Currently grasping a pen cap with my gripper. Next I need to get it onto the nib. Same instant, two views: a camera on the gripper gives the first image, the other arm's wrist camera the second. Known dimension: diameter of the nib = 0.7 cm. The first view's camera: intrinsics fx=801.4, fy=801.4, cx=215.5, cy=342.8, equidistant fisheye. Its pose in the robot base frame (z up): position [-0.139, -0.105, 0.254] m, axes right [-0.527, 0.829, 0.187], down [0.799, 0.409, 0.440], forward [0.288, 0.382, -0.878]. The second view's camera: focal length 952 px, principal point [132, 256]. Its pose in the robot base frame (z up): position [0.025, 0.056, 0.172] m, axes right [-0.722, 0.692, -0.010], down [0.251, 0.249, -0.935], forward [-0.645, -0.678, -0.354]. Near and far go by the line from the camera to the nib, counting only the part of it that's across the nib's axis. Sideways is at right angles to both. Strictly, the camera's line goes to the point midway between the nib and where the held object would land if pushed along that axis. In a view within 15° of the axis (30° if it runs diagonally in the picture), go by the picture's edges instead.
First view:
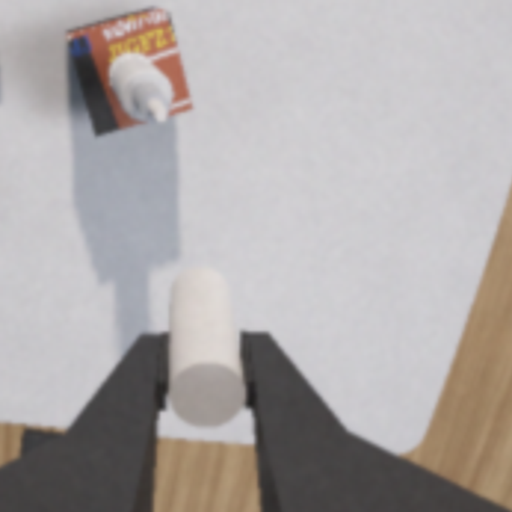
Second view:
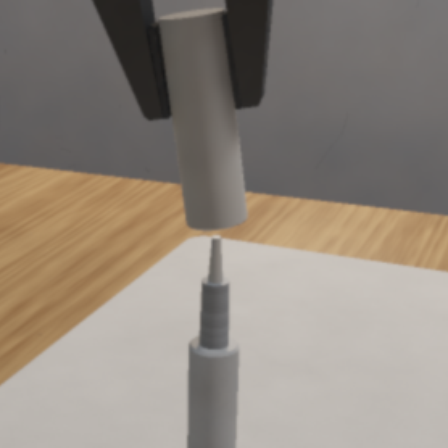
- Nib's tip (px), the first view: [160, 116]
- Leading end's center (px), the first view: [199, 294]
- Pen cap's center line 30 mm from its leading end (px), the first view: [205, 370]
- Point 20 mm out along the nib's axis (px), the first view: [175, 137]
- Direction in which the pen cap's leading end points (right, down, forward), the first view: [-0.05, -0.45, 0.89]
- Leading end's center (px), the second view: [217, 221]
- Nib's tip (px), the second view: [216, 236]
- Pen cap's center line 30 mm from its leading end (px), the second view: [197, 58]
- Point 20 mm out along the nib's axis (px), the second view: [218, 148]
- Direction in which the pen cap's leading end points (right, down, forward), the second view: [0.14, 0.94, 0.32]
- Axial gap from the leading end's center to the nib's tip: 14.4 mm
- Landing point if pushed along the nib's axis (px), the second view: [215, 293]
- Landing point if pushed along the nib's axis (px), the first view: [187, 267]
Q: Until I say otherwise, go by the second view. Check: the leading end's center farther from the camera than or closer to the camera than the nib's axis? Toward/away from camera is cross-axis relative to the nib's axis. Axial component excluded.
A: Closer
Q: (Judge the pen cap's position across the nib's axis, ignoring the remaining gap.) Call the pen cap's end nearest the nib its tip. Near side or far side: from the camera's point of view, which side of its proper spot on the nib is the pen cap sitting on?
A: Near side
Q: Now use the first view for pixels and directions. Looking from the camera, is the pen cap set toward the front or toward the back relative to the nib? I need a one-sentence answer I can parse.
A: It is set toward the back.
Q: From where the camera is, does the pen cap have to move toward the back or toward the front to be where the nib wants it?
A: front
